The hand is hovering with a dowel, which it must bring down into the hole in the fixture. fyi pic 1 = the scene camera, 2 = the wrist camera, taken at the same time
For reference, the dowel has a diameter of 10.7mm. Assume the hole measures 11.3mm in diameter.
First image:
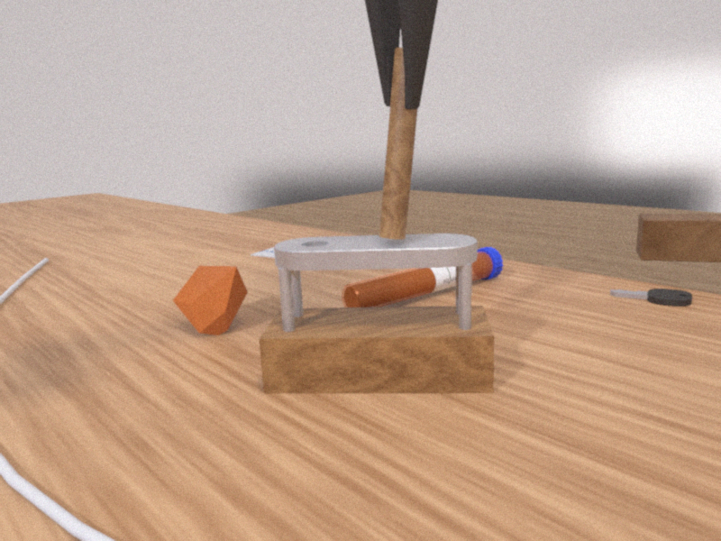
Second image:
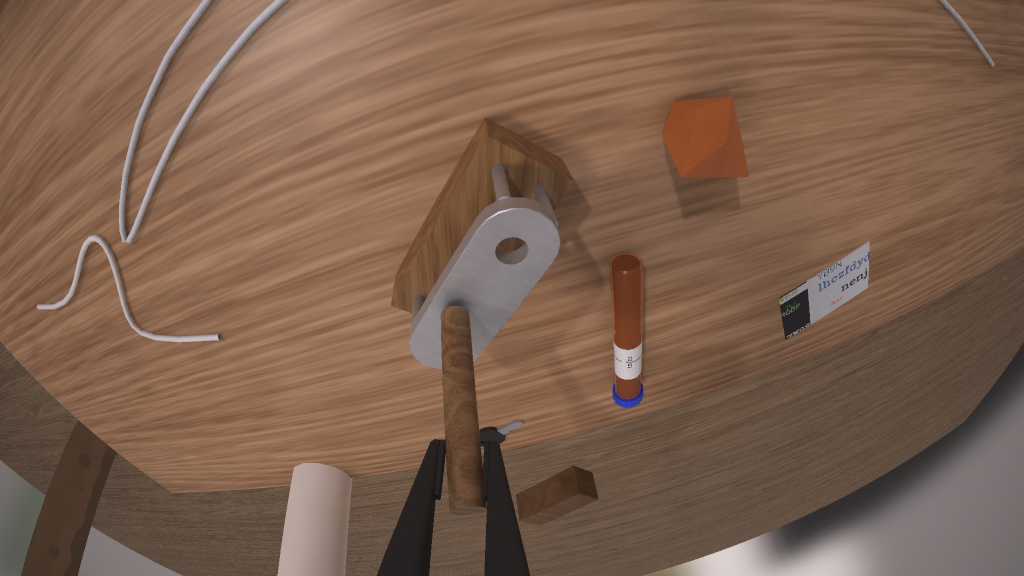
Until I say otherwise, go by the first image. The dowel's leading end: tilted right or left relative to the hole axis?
Left
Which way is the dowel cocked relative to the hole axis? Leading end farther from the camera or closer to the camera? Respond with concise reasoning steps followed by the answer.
If it were straight, the dowel would be seen about 79° from end-on
It's seen about 84° from end-on
Its back end leans 84 - 79 = 5° farther from the camera, so its leading end points closer to the camera
Final answer: Closer
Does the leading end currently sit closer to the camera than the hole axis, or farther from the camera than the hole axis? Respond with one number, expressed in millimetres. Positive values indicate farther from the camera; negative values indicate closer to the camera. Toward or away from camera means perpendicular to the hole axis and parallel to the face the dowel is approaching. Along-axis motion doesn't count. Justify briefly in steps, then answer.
The first image: leading end at [392, 237], hole at [314, 243]
The second image: leading end at [455, 315], hole at [511, 251]
Let g be the gap along the axis, d the offset away from the first image's camera, and s the offset to the right in the first image
s ≈ 31.7 mm
In the first image it looks 0.6 mm out along the axis: 0.98 g + 0.19 d - 0.01 s = 0.6
In the second image it looks -24.8 mm across the axis (right is positive): 0.83 d - 0.56 s = -24.8
Solving: g = 2.6 mm, d = -8.5 mm
Final answer: -8.5
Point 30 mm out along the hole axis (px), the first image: [310, 170]
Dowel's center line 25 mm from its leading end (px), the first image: [397, 174]
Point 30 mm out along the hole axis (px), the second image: [523, 311]
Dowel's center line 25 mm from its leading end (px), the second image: [458, 373]
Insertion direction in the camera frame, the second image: [-0.11, -0.64, 0.76]
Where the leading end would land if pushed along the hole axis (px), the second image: [455, 310]
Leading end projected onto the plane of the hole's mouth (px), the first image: [392, 244]
